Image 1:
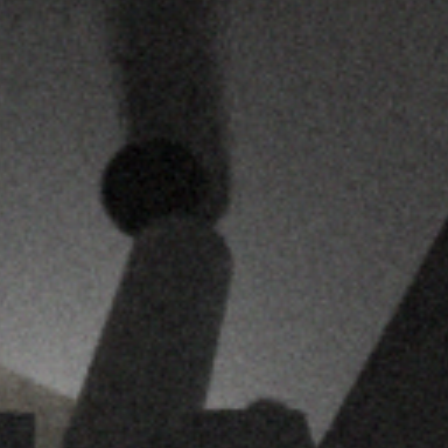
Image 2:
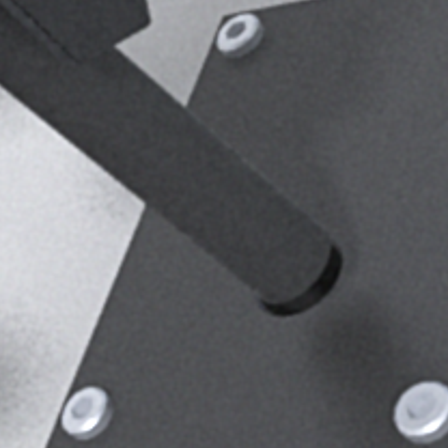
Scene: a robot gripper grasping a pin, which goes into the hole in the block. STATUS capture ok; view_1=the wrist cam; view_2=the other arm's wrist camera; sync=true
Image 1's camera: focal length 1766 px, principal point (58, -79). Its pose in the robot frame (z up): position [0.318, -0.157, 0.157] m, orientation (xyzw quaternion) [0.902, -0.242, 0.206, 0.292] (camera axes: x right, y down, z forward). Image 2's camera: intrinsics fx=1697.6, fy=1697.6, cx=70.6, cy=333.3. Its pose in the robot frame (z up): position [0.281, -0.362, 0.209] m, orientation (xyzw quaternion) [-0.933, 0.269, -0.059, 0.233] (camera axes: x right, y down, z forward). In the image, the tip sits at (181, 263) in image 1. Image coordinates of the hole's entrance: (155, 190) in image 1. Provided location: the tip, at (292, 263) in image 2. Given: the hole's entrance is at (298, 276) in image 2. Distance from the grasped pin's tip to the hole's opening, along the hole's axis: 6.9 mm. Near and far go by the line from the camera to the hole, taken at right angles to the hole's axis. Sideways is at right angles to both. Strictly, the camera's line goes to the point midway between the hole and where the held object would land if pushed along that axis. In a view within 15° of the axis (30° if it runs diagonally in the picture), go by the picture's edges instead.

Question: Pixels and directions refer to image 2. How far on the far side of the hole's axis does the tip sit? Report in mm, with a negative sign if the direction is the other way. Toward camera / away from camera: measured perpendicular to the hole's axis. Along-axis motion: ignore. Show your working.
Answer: Image 2: tip at (292, 263), hole at (298, 276)
Image 1: tip at (181, 263), hole at (155, 190)
Let g be the gap along the axis, d the offset away from image 2's camera, and s the offset to the right in image 2
s ≈ 0.4 mm
In image 2 it looks 1.5 mm out along the axis: 0.75 g + 0.66 d = 1.5
In image 1 it looks 7.3 mm out along the axis: 0.35 g - 0.89 d - 0.28 s = 7.3
Solving: g = 6.9 mm, d = -5.6 mm
So: -5.6
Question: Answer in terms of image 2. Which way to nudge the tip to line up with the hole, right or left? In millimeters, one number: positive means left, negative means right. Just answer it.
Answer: +0.4
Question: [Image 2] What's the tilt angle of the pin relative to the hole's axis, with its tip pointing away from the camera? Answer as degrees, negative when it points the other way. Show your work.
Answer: If it were straight, the pin would be seen about 49° from end-on
It's seen about 53° from end-on
Its back end leans 53 - 49 = 4° away from the camera, so its tip points toward the camera
So: -4
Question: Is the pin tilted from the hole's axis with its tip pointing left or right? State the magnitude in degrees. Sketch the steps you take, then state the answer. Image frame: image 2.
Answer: Tip at (292, 263)
30 mm back along its center line: (108, 108)
If it were straight, that would be at (144, 88)
The difference has a component of 40.4 px left
At about 10.06 px/mm, that's 40.4 / 10.06 = 4.0 mm
Its back end leans asin(4.0 / 30) = 8° that way, so its tip points right
So: 8° right
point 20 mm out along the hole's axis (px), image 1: (160, 268)
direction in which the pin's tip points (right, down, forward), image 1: [0.18, -0.20, 0.96]
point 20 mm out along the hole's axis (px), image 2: (208, 169)
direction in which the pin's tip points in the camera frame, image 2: [0.69, 0.50, 0.53]
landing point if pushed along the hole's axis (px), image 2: (322, 298)
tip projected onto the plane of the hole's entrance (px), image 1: (178, 237)
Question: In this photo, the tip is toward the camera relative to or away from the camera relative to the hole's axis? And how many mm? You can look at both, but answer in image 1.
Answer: 5.3 mm away
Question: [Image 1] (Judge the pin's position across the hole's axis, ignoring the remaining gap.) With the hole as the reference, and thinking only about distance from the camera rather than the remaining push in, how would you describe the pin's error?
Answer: Further from the camera than the target
